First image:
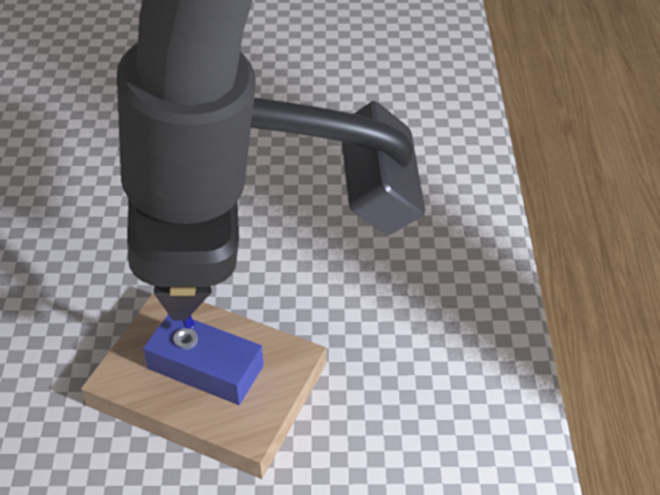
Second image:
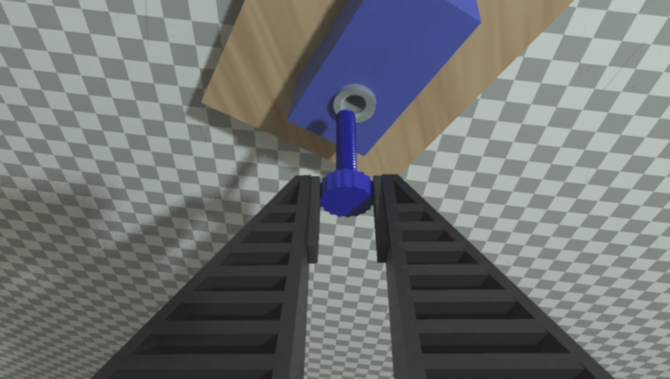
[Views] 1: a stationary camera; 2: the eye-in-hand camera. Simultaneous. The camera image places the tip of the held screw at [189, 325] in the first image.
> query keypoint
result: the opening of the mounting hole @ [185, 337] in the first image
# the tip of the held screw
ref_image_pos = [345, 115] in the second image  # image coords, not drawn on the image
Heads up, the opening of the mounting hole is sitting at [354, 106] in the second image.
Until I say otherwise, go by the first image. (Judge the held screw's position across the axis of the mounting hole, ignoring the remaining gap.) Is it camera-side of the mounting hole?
No.
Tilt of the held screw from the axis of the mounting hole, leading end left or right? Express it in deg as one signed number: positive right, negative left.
5
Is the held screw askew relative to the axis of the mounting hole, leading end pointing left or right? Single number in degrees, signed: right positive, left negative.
5
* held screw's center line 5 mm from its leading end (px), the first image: [187, 320]
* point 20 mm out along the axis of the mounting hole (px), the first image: [181, 316]
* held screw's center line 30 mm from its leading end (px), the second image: [346, 195]
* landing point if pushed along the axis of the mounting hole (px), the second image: [347, 98]
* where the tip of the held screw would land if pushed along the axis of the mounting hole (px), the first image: [190, 334]
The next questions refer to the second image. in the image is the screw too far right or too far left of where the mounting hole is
too far left
